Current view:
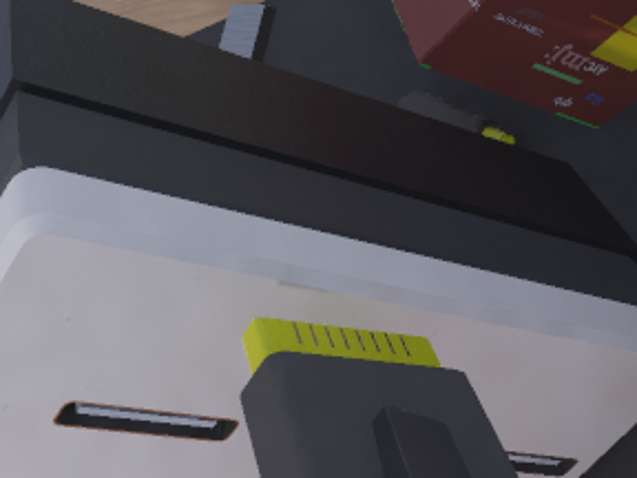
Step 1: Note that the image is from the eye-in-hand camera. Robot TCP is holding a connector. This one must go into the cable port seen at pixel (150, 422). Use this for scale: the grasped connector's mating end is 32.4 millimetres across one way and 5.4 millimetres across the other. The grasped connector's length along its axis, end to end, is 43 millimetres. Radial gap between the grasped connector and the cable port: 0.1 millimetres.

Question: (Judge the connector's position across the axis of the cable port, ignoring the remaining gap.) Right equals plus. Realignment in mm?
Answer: -32.3 mm
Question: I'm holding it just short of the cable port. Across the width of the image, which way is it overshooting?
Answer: To the right.
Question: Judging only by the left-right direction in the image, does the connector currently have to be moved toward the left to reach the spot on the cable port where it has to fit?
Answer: Yes
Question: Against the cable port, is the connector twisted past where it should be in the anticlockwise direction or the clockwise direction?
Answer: anticlockwise
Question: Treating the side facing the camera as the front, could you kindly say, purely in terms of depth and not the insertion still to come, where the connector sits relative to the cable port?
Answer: In front of it
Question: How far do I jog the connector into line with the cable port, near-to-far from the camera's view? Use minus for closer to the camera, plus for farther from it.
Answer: +17.1 mm
